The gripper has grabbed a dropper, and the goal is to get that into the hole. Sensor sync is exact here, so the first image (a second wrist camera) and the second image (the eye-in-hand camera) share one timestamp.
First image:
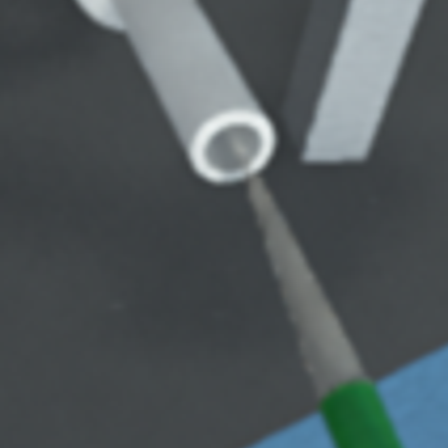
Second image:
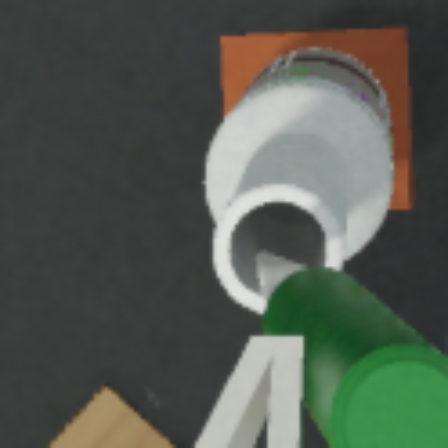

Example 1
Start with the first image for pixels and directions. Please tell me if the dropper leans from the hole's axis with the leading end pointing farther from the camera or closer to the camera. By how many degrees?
8 deg closer
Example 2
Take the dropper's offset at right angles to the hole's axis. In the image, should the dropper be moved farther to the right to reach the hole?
No
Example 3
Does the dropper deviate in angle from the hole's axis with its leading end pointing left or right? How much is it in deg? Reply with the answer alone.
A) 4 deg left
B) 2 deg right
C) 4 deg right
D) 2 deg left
C
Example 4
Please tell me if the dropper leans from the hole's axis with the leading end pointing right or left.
Right
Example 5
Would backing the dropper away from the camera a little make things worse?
No
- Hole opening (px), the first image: (233, 148)
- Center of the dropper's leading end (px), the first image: (237, 143)
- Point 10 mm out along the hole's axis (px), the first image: (253, 183)
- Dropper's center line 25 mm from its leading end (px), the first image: (284, 253)
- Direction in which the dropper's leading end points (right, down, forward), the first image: [-0.40, -0.81, 0.42]
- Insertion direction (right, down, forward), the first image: [-0.45, -0.71, 0.54]
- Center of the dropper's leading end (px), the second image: (262, 259)
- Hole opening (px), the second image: (278, 250)
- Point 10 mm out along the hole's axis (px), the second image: (273, 265)
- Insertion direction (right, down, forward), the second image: [-0.02, -0.01, 1.00]
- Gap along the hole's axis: 1.2 mm
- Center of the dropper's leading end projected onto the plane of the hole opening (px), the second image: (263, 257)
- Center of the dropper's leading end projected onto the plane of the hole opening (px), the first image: (234, 139)
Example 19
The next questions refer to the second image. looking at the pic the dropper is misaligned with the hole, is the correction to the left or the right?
to the right
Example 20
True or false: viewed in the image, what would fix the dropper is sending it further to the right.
True
